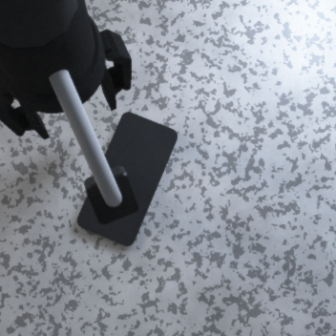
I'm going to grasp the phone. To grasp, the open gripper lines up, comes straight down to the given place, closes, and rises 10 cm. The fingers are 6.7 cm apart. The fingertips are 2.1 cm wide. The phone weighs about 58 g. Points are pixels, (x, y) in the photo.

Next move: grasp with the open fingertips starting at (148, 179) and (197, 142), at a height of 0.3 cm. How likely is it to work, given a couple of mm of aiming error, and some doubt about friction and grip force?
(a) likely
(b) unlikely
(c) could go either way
b
